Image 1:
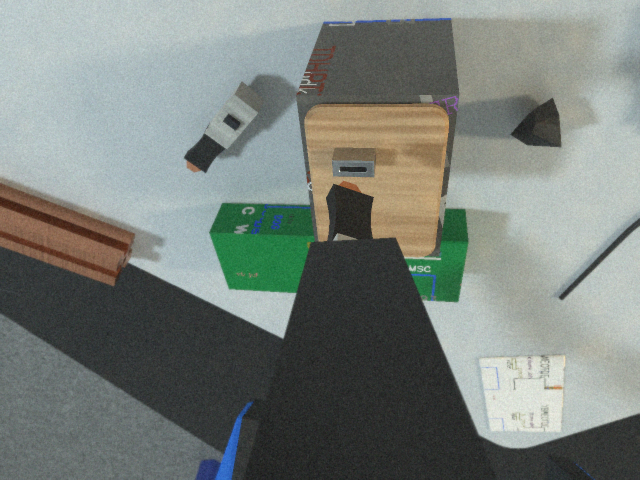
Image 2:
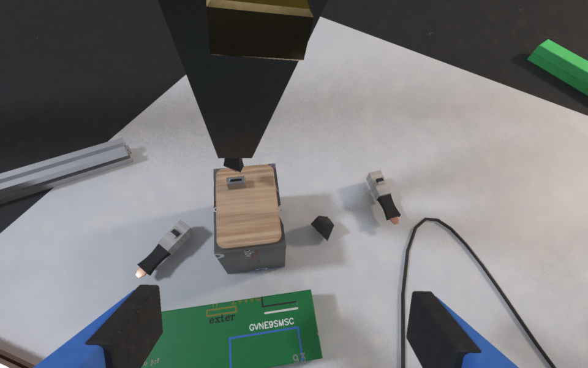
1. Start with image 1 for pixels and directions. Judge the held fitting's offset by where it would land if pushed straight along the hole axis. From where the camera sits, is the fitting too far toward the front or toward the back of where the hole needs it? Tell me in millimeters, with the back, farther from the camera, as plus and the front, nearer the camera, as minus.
-2 mm
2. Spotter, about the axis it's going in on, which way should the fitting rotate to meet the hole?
Counterclockwise
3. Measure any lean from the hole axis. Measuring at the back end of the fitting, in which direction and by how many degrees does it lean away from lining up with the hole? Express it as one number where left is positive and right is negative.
-6.6°
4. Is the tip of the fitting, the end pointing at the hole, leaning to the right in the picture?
No
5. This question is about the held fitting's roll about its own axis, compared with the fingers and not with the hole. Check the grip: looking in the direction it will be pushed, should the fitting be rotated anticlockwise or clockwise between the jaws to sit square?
It should be rotated anticlockwise between the jaws.
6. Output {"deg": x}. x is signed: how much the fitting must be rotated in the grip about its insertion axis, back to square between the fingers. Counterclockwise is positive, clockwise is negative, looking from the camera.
{"deg": 26.4}
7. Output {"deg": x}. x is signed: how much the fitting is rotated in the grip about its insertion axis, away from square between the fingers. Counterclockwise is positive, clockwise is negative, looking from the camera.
{"deg": -26.4}
